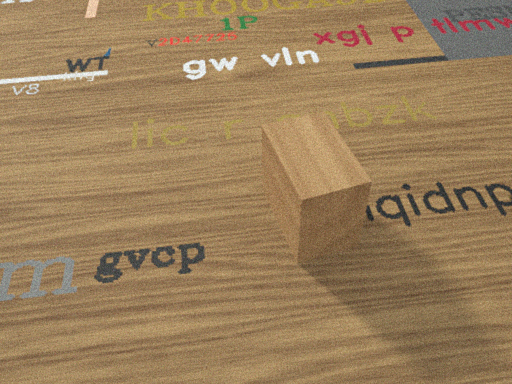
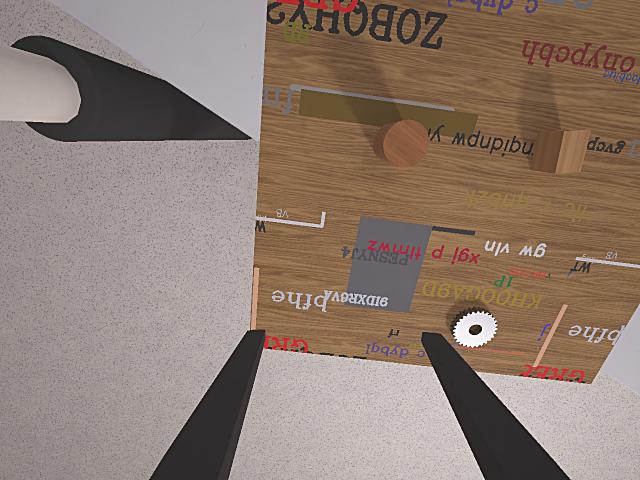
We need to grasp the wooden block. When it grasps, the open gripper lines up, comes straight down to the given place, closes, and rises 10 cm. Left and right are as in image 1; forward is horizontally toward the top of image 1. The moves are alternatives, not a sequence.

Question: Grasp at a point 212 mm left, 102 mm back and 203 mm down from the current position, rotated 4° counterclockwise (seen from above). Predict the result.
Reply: It's held firmly, and lifts cleanly.

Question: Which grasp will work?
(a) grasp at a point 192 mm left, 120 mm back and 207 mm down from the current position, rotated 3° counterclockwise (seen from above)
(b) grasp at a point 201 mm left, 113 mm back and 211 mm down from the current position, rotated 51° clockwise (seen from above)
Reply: (a)

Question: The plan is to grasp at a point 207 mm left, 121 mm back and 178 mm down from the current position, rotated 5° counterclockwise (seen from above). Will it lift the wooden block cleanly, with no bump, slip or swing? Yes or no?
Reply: No

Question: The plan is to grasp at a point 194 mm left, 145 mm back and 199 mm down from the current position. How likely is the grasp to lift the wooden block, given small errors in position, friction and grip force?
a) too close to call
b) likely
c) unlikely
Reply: c
